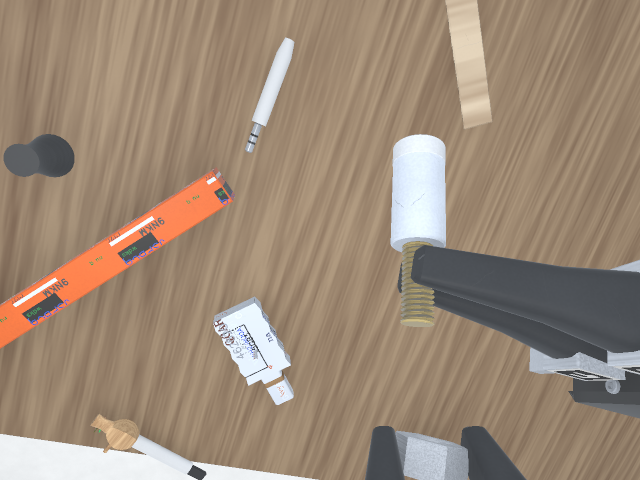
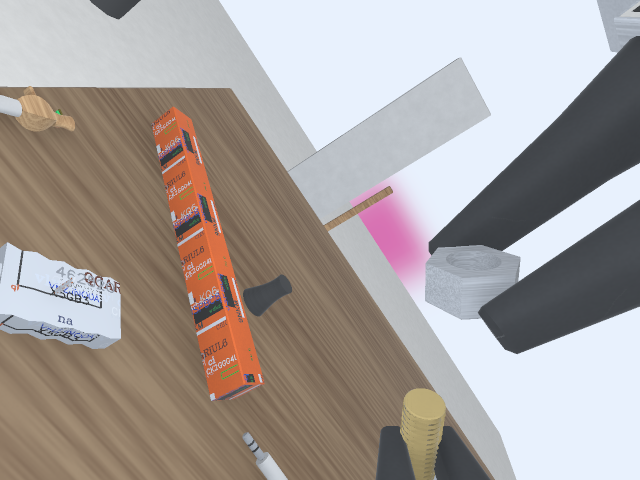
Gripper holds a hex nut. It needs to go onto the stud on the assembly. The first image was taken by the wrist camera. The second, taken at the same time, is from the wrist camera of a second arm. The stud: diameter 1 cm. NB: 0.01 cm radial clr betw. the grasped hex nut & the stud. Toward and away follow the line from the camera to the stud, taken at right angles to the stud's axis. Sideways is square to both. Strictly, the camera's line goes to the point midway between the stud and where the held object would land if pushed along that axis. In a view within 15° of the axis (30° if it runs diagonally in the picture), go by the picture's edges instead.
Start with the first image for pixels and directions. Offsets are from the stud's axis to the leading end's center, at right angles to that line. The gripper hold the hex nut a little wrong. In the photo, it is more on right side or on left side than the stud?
Right side

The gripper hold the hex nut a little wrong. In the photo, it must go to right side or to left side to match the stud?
Left side

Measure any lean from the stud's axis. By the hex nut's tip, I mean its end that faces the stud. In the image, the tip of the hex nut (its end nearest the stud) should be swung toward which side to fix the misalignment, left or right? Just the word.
left

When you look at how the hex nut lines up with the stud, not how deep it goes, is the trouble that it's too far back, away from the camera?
No

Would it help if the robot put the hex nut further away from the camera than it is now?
Yes
